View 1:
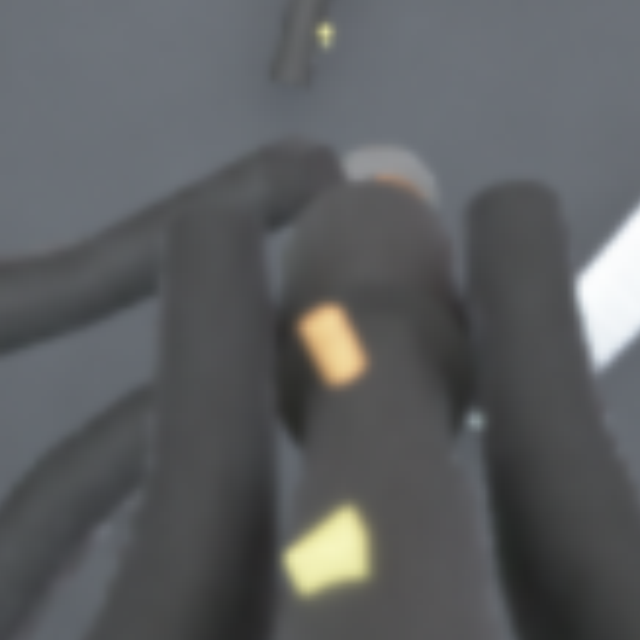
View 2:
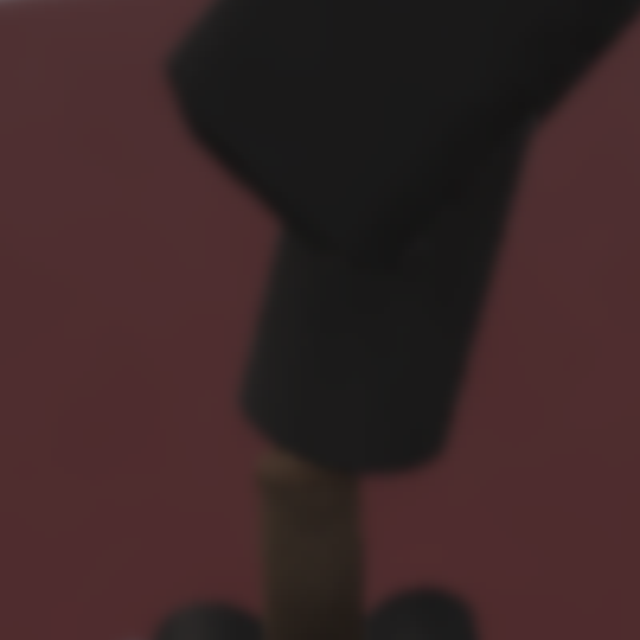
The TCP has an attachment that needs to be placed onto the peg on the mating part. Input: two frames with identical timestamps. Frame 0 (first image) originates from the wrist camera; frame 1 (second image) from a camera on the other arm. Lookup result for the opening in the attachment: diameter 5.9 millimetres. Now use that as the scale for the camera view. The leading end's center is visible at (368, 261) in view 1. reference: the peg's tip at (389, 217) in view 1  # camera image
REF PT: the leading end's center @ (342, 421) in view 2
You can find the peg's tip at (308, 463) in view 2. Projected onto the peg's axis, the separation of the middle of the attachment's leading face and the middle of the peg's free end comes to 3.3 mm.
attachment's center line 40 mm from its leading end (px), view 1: (385, 555)
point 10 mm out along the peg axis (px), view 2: (301, 283)
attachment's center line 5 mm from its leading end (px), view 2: (364, 335)
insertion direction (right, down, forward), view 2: [0.02, 0.98, 0.20]
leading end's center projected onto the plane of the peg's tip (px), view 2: (344, 480)
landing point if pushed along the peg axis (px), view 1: (367, 259)

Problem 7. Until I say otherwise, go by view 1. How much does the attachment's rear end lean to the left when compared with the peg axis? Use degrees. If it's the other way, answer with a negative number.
-1

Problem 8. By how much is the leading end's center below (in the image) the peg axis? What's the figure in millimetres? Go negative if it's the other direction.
2.7

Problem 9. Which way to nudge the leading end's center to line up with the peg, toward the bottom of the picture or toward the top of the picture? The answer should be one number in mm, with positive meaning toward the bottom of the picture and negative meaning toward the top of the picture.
-2.7

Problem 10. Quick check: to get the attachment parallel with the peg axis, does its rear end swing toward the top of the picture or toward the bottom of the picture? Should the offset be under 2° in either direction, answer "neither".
up

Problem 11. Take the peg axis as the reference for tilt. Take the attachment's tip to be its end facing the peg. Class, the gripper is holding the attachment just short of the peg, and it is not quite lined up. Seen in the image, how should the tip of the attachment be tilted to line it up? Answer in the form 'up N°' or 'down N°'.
down 16°

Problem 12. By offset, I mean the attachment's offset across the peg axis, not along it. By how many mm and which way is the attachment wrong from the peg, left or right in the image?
1.4 mm left

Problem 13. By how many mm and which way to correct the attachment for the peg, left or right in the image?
1.4 mm right
